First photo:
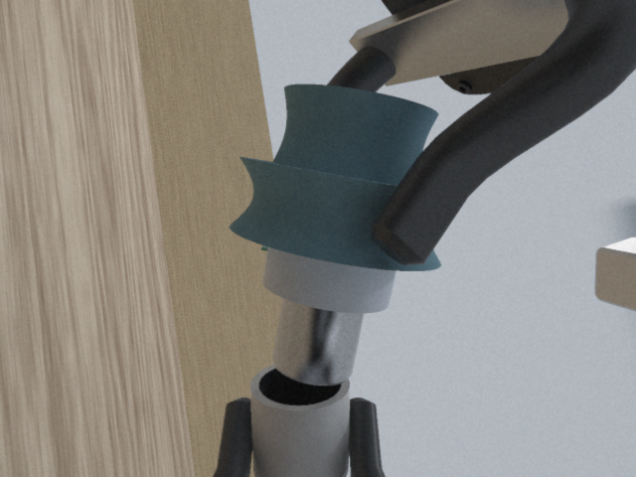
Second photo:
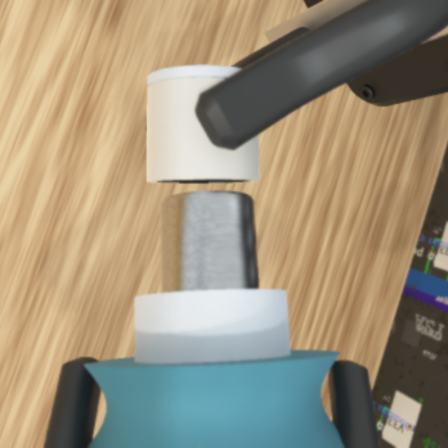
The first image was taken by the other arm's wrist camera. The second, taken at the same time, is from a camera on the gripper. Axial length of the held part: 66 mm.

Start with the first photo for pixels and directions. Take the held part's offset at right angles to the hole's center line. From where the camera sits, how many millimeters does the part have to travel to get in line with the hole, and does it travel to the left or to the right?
3 mm, to the left
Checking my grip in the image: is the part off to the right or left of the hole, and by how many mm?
Right, 3 mm
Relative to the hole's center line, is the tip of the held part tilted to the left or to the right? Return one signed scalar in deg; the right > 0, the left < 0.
-10
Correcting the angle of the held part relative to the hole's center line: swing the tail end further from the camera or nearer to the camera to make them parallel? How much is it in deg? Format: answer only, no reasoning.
3 deg nearer
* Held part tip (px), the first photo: [312, 366]
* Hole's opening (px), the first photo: [300, 382]
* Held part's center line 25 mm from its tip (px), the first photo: [329, 272]
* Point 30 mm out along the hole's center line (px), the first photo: [298, 270]
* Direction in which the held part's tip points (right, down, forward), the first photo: [-0.17, 0.97, 0.15]
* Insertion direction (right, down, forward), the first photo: [0.00, 0.98, 0.21]
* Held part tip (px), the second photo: [207, 199]
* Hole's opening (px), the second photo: [203, 181]
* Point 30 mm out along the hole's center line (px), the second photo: [204, 316]
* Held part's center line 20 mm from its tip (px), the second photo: [210, 292]
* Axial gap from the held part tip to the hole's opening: 4 mm
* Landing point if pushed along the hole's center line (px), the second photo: [207, 180]
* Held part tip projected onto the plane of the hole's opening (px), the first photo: [312, 381]
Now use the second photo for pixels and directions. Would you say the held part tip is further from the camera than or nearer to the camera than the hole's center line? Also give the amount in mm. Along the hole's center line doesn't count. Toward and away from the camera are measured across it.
3 mm nearer
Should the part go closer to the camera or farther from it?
Farther
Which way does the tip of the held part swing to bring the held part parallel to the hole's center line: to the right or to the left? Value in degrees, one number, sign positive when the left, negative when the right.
-1
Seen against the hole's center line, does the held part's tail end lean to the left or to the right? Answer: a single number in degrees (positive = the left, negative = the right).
-1
